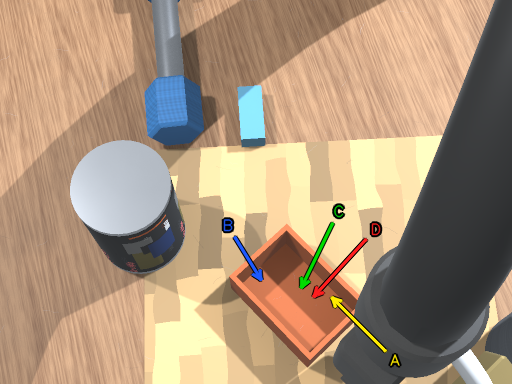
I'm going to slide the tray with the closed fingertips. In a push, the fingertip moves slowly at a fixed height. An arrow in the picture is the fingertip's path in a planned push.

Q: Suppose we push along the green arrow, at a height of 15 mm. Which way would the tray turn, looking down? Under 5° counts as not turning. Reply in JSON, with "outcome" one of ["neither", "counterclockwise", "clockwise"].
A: {"outcome": "neither"}
